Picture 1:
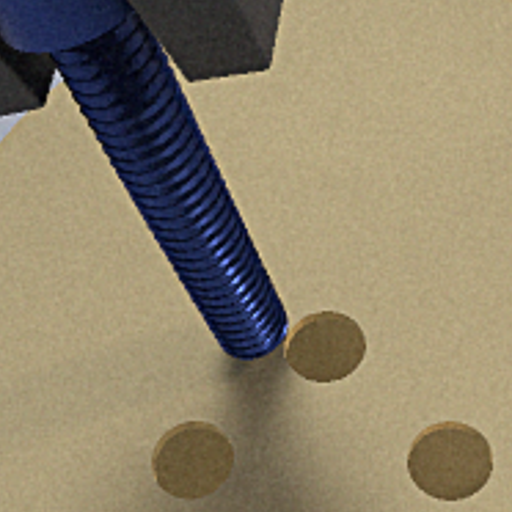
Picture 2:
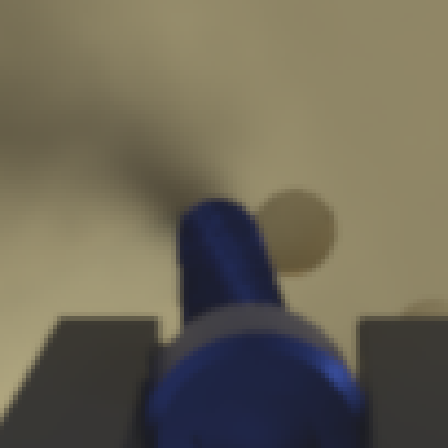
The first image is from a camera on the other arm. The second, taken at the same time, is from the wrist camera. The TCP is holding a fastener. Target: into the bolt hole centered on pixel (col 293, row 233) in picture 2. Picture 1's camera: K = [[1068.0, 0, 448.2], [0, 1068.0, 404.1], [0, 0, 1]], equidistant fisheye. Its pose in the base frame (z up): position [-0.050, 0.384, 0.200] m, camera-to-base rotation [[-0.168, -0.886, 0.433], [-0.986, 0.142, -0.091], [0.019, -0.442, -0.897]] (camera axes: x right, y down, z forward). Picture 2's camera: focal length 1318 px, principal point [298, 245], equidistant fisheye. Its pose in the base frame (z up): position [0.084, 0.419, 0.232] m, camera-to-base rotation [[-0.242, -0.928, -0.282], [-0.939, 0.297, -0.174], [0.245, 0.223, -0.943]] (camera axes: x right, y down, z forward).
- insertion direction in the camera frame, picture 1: [-0.02, 0.44, 0.90]
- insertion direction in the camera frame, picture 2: [-0.25, -0.22, 0.94]
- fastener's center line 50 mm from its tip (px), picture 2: [238, 341]

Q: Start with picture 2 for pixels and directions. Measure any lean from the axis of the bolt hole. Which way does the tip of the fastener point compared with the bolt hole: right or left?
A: Right

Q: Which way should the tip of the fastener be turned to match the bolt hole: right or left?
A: Left
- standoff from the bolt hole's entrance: 2.5 mm

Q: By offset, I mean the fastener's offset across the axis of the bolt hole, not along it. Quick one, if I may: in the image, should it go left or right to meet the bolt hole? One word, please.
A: right

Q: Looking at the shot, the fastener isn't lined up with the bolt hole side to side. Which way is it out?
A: Left
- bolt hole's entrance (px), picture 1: [325, 346]
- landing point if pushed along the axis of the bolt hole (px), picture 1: [255, 337]
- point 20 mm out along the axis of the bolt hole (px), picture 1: [313, 276]
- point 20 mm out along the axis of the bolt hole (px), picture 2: [330, 266]

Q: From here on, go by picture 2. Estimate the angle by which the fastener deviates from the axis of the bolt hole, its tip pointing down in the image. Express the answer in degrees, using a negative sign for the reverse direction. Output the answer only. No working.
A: 1
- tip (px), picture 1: [253, 329]
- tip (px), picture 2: [218, 237]
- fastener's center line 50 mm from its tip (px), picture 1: [138, 112]
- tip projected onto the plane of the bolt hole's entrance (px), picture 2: [215, 233]
